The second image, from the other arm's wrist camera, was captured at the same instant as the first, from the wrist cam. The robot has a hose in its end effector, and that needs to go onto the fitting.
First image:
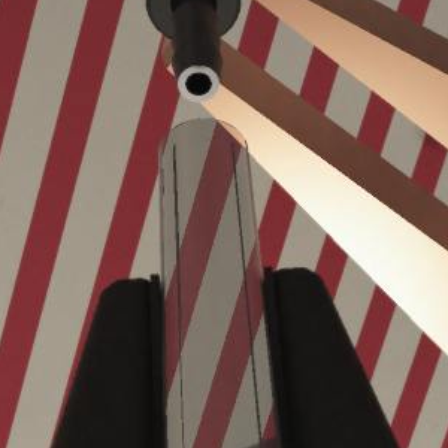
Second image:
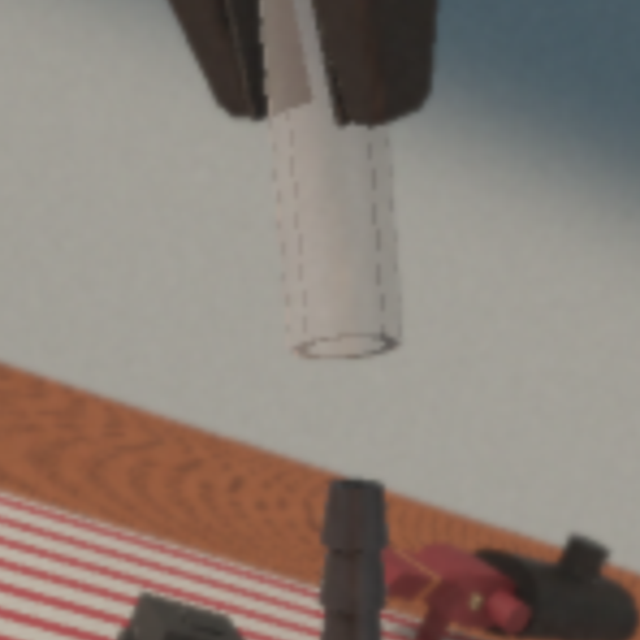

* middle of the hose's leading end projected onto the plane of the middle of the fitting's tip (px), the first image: x=200, y=97
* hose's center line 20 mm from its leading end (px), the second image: x=326, y=93
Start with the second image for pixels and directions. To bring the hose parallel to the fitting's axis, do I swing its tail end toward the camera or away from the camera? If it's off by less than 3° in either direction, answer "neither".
away
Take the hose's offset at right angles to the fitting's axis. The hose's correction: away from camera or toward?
Away from the camera.
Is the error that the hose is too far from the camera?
No
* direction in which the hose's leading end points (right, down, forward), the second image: [0.08, 0.96, 0.28]
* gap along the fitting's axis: 1.1 cm
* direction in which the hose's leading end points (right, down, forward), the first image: [-0.09, -0.67, 0.73]
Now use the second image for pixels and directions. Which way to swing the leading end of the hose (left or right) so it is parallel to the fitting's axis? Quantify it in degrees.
left, 5.9°
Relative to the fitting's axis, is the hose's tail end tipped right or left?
left
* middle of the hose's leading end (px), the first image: x=203, y=151
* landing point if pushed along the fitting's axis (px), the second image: x=342, y=486
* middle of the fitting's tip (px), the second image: x=356, y=484
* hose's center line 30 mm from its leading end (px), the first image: x=218, y=387
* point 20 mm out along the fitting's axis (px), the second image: x=363, y=237
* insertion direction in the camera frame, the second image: [-0.03, 0.98, 0.19]
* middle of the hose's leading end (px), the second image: x=346, y=346
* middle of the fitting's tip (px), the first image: x=198, y=84
